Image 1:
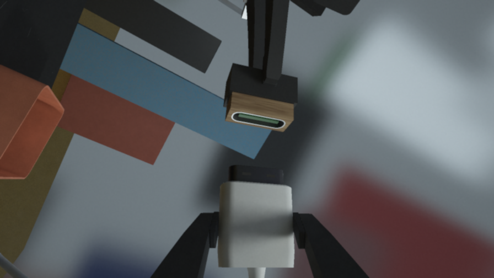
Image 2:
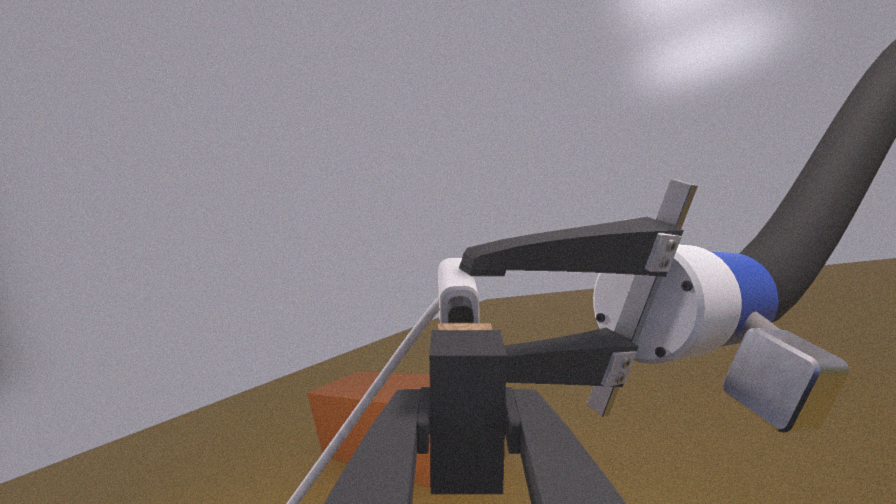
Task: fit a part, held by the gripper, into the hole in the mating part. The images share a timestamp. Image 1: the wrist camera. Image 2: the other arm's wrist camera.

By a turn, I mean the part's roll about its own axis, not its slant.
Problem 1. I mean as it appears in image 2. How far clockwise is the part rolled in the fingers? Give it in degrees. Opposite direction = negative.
-16.7
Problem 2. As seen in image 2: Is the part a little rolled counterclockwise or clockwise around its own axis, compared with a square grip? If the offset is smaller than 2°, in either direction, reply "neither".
Counterclockwise
